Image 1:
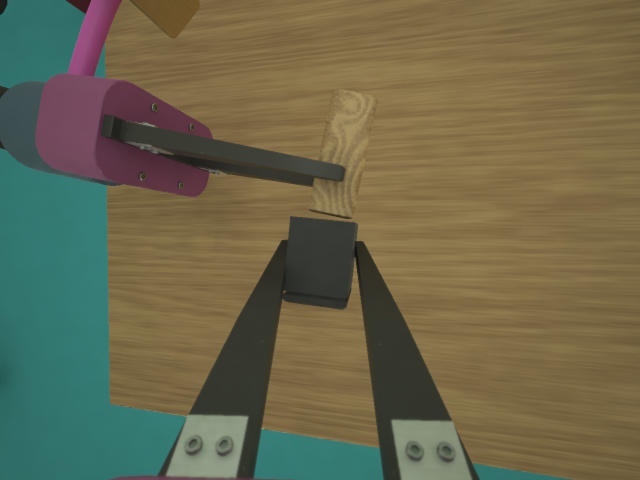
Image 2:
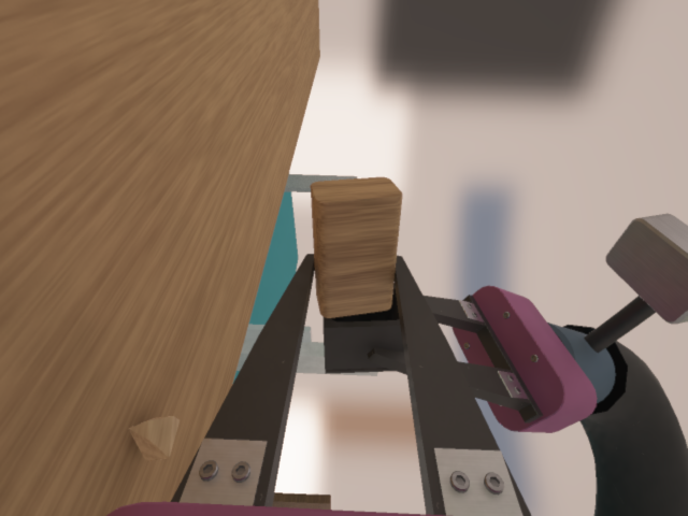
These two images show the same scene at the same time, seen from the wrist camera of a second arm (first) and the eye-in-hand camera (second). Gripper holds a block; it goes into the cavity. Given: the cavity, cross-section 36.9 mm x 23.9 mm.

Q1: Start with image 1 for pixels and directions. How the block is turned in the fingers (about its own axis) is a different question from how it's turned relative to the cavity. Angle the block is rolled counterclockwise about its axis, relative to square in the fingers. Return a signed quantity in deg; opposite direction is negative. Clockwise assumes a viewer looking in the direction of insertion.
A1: 13.5
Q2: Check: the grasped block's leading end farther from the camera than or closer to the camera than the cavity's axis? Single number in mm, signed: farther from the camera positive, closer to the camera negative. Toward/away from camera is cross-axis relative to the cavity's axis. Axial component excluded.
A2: 6.3
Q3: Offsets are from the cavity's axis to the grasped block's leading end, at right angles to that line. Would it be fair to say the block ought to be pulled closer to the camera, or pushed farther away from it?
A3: pulled
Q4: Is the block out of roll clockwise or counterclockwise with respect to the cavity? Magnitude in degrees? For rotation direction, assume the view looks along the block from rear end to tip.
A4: 8.5° counterclockwise
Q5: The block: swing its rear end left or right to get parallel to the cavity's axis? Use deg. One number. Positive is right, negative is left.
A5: -6.1
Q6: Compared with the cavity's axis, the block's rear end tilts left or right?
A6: Right
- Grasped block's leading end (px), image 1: [329, 214]
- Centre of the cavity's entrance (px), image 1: [328, 220]
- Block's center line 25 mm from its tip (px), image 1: [339, 169]
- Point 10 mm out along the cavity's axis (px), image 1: [330, 201]
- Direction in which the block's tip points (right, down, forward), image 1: [-0.20, 0.98, 0.05]
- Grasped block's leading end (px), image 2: [352, 299]
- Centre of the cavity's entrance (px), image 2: [364, 303]
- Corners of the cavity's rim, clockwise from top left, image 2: [328, 288], [396, 286], [404, 320], [329, 322]
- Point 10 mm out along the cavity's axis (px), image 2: [365, 289]
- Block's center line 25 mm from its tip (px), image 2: [353, 258]
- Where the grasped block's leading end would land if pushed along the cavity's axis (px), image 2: [352, 304]
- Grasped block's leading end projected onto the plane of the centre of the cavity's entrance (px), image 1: [329, 220]
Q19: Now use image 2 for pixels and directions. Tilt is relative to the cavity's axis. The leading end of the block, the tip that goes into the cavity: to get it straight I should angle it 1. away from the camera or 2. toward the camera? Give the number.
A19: 1
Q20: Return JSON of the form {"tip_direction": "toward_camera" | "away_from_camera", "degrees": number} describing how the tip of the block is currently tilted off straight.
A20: {"tip_direction": "toward_camera", "degrees": 6.1}
